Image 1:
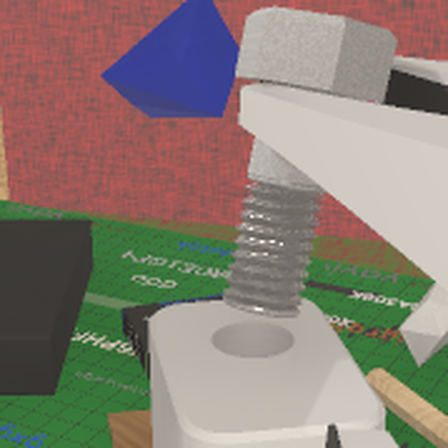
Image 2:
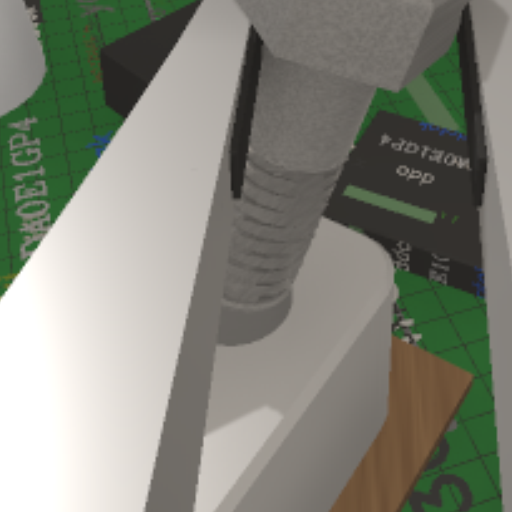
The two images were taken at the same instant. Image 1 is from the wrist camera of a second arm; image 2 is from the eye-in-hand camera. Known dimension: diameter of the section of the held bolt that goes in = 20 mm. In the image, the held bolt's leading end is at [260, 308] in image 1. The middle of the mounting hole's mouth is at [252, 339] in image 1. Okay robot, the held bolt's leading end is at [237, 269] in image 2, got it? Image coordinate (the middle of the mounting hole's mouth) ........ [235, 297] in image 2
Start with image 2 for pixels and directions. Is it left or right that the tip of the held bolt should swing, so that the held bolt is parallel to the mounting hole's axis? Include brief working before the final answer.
Tip at [237, 269]
50 mm back along its center line: [331, 33]
If it were straight, that would be at [225, 27]
The difference has a component of 106.3 px right
At about 6.65 px/mm, that's 106.3 / 6.65 = 16.0 mm
Its top leans asin(16.0 / 50) = 19° that way, so its tip points left
Answer: Right
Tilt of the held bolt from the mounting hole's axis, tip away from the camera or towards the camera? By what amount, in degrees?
Towards, 1°
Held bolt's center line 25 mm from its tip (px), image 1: [281, 207]
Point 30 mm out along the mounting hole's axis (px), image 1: [254, 225]
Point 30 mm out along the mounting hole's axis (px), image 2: [228, 167]
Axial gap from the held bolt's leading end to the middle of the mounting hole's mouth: 8.8 mm
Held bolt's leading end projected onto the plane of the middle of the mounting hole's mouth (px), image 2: [238, 305]
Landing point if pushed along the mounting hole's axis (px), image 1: [259, 340]
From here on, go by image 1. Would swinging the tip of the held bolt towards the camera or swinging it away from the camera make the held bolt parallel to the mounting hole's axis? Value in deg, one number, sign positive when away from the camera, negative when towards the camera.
+15
